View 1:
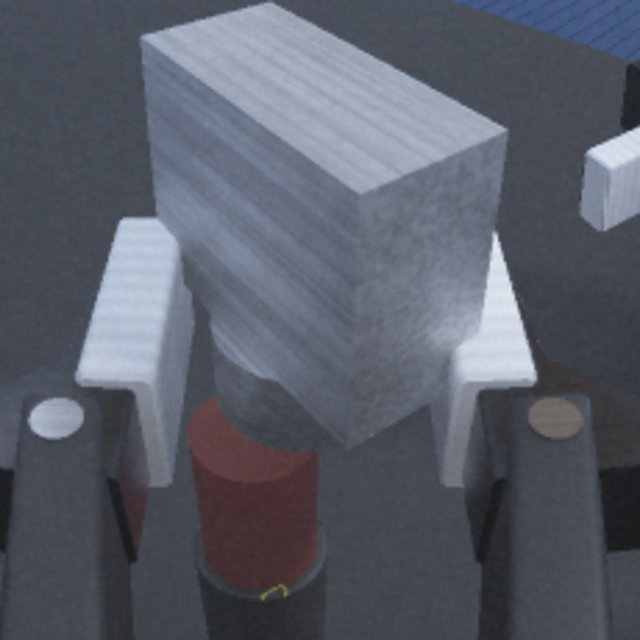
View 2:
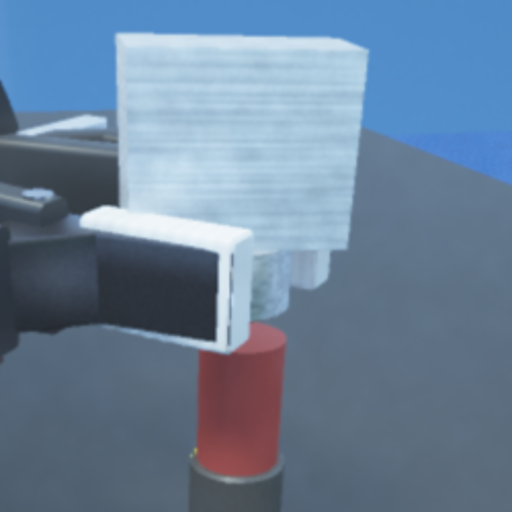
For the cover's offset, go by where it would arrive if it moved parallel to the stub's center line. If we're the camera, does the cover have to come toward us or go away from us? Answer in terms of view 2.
away from us
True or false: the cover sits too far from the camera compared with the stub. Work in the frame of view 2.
False
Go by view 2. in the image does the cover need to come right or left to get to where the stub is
right
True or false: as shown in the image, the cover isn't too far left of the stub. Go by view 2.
False
